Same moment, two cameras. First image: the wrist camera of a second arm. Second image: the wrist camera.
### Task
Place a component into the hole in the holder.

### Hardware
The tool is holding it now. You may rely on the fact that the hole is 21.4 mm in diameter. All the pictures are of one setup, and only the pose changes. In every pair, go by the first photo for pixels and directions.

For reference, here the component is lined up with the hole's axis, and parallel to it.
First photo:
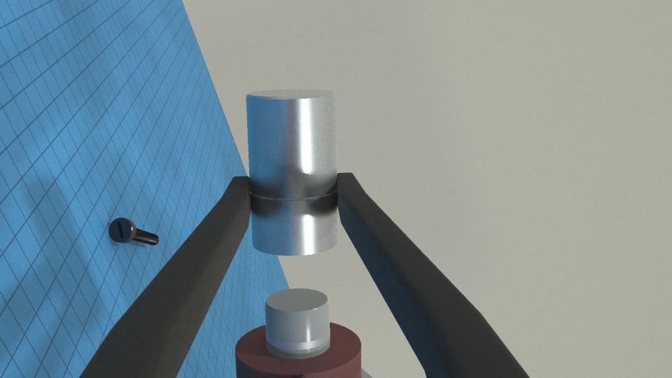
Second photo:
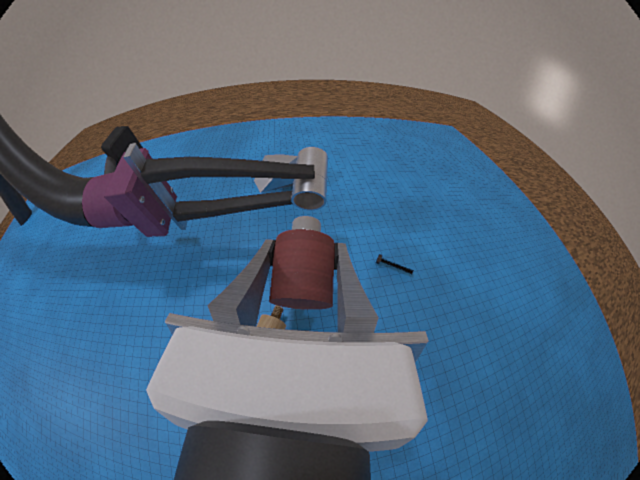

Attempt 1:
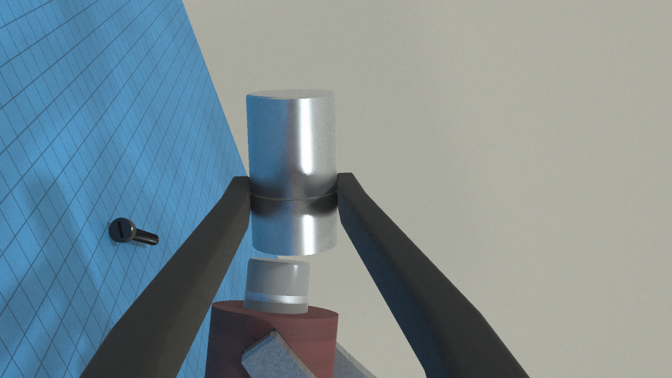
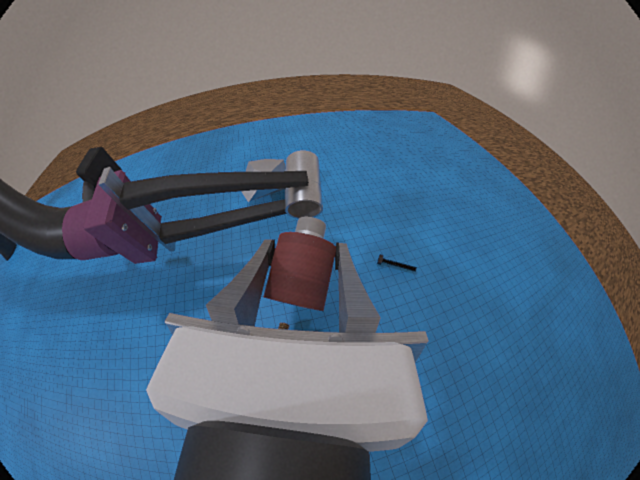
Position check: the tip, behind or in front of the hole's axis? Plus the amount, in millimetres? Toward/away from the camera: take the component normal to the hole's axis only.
behind, 5.1 mm
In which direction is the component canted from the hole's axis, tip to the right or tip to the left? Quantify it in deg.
right, 7.2°
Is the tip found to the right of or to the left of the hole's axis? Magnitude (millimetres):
left, 4.5 mm
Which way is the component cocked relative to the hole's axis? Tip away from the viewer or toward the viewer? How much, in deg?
away, 15.4°
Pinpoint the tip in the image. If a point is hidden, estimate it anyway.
x=280, y=260
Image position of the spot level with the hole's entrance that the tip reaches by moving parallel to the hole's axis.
x=279, y=237

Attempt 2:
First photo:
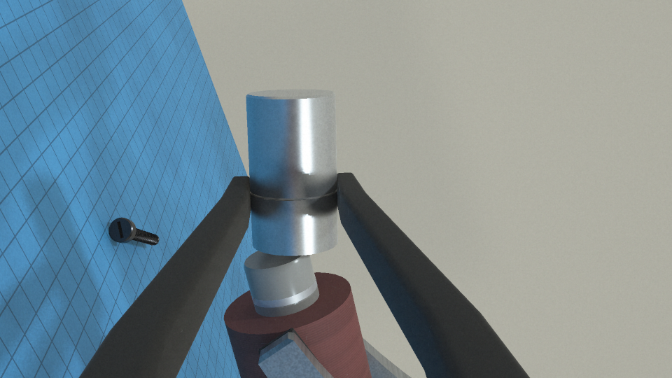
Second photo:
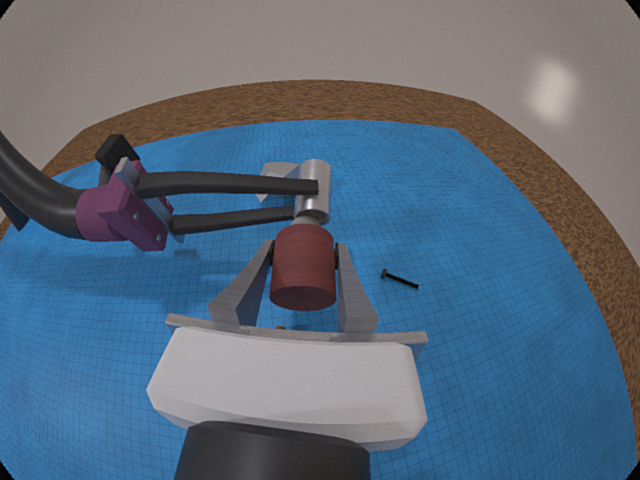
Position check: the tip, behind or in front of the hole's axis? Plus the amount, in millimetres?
in front, 4.1 mm
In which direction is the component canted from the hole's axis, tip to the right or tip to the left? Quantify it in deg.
left, 11.7°
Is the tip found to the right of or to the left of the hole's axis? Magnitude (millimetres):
left, 5.7 mm
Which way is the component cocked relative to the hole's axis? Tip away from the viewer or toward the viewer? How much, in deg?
toward, 2.3°
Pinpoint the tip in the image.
x=275, y=255
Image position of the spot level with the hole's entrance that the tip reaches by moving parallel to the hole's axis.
x=275, y=247

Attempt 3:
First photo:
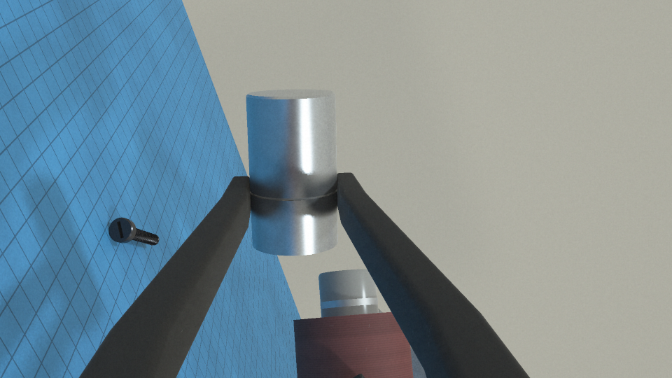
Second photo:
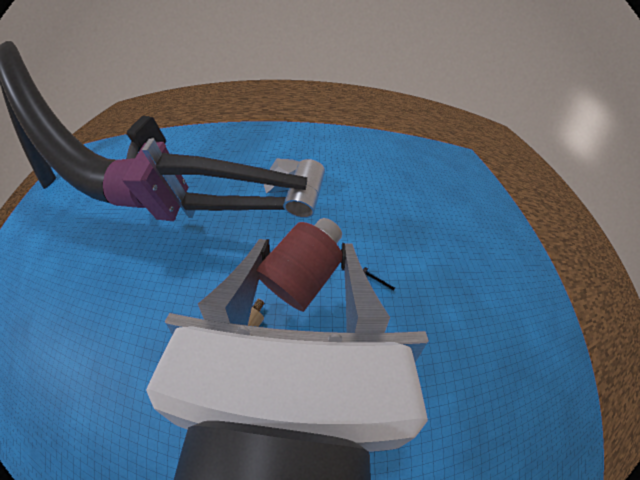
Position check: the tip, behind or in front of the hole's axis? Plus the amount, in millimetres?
behind, 27.4 mm
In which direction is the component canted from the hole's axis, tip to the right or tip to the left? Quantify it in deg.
left, 3.2°
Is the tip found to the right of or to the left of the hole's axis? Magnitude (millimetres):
right, 15.5 mm
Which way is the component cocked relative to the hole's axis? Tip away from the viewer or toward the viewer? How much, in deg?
away, 23.6°
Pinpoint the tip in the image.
x=346, y=271
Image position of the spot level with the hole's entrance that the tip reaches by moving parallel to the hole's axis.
x=345, y=216
